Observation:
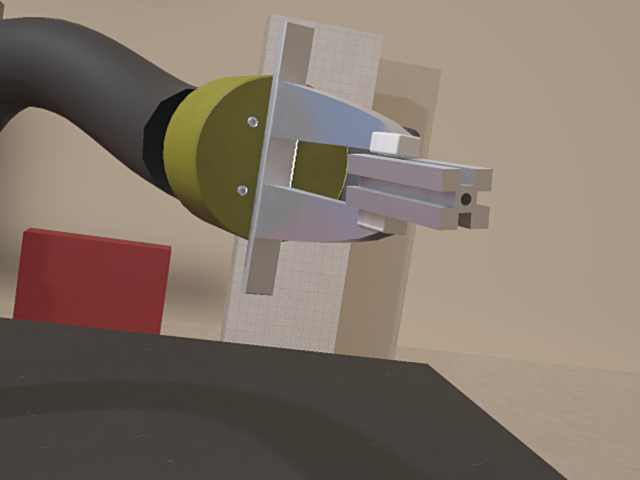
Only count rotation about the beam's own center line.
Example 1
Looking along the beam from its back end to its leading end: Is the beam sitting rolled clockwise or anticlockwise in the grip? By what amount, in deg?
8° clockwise
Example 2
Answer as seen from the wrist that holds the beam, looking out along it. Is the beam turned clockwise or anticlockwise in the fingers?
Clockwise
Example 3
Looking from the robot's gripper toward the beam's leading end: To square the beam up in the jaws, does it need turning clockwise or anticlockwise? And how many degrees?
8° anticlockwise
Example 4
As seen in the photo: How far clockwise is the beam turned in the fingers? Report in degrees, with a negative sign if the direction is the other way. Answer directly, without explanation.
-8
